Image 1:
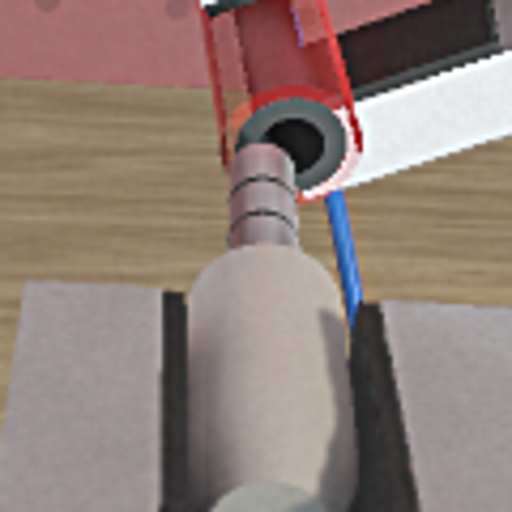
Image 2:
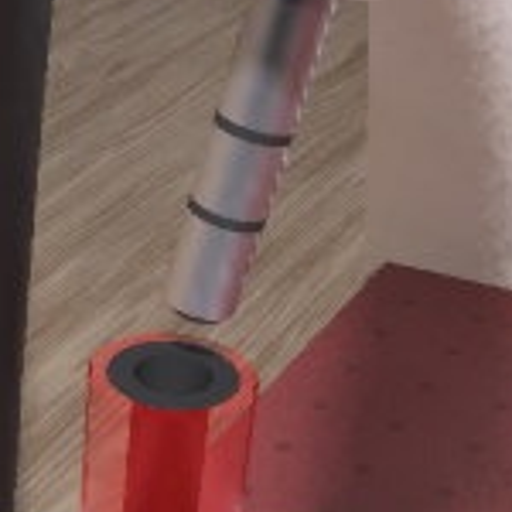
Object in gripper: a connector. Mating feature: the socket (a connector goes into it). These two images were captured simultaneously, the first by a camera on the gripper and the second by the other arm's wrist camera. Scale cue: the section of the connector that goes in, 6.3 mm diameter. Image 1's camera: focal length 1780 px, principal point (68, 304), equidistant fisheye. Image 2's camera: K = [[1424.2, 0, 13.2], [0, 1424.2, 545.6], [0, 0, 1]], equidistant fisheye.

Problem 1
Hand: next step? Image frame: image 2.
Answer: Swing the connector's back end 10.9 deg to the left, pivoting on its tip. Move the connector 1.3 mm to the left and 3.2 mm nearer to the camera. Then slide it straight in.
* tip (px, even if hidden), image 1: (261, 169)
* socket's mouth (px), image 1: (291, 146)
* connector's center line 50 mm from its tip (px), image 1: (267, 443)
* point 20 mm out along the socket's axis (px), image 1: (316, 264)
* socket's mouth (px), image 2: (173, 374)
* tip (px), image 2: (195, 310)
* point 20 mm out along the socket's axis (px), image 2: (193, 148)
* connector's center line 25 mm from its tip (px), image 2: (283, 29)
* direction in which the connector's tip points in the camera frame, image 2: [-0.21, 0.77, 0.60]
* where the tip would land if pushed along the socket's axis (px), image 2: (191, 357)
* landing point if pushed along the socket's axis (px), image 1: (256, 145)

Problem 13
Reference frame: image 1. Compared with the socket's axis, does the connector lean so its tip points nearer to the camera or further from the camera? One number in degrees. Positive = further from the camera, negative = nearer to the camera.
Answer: 10.6

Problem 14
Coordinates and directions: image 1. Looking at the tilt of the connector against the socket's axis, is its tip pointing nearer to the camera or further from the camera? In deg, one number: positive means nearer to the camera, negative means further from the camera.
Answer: -10.6
